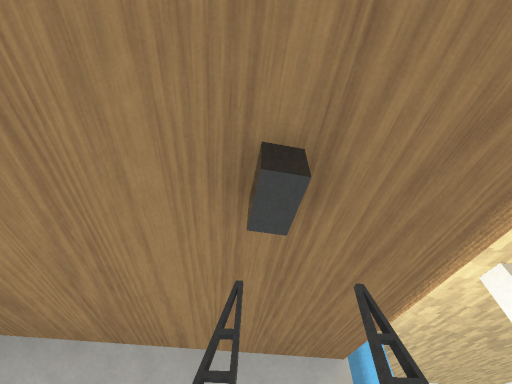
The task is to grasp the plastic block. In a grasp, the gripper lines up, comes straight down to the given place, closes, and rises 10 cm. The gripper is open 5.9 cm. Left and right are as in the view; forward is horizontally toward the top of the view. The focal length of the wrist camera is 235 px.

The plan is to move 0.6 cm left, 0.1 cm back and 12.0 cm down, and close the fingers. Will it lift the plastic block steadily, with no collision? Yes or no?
Yes
